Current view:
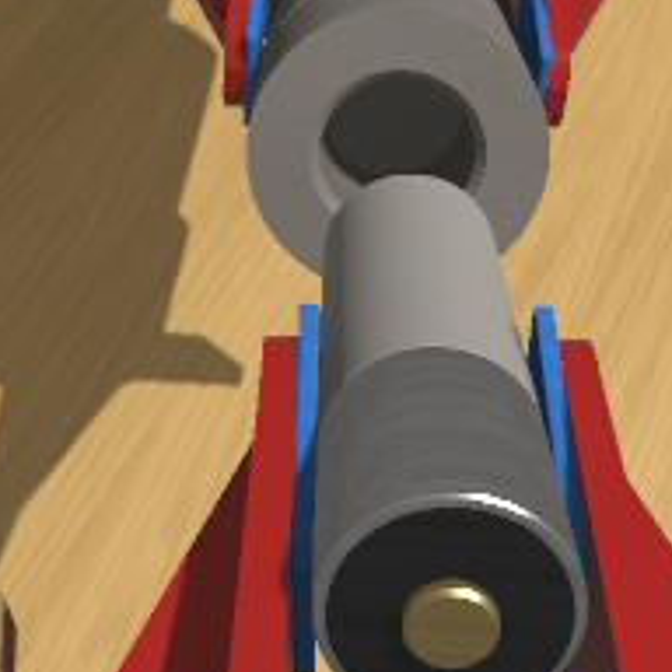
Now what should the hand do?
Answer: It's lined up and straight, so guide it straight in.
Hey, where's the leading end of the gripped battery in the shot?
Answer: [408, 253]
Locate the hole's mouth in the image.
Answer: [397, 156]
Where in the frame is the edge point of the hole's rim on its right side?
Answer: [476, 147]
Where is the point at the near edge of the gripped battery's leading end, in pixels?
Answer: [399, 173]
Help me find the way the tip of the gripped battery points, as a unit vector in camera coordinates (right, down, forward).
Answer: [0.02, -0.37, 0.93]
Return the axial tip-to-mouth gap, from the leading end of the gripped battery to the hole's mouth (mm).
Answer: 26.0
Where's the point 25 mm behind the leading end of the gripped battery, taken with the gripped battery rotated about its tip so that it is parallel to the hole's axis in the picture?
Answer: [424, 392]
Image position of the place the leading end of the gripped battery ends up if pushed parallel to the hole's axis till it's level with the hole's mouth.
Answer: [397, 156]
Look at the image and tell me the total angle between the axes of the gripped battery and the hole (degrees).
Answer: 0
